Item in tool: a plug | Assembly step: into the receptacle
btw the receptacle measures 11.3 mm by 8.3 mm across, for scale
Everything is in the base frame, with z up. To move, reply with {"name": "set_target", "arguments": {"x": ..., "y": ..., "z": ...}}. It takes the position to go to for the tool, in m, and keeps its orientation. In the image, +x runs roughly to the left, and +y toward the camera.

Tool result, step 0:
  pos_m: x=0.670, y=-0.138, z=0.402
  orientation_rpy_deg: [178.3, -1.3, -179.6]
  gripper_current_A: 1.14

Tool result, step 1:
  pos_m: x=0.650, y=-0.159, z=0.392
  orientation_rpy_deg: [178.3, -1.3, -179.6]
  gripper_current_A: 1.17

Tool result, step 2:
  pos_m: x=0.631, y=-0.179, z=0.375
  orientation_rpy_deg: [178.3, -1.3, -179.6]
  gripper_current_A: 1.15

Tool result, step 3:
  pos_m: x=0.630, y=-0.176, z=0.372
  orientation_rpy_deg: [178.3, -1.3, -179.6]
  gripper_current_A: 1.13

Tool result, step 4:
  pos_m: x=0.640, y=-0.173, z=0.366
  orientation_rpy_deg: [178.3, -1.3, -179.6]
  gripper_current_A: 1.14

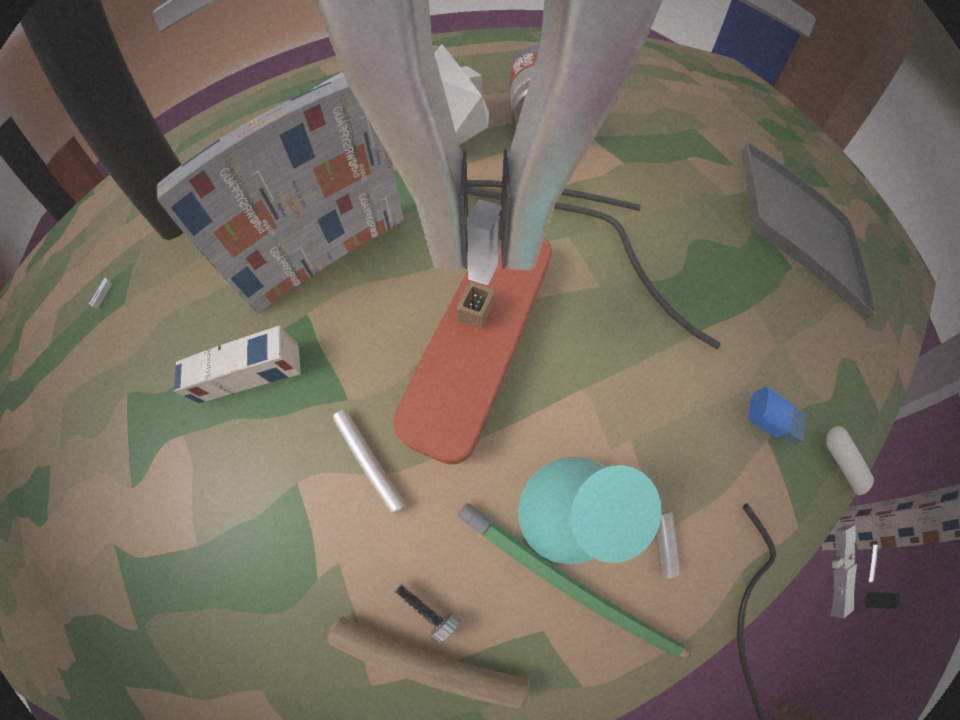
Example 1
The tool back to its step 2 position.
{"name": "set_target", "arguments": {"x": 0.631, "y": -0.179, "z": 0.375}}
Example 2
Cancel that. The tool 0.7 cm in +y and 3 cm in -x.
{"name": "set_target", "arguments": {"x": 0.610, "y": -0.166, "z": 0.366}}
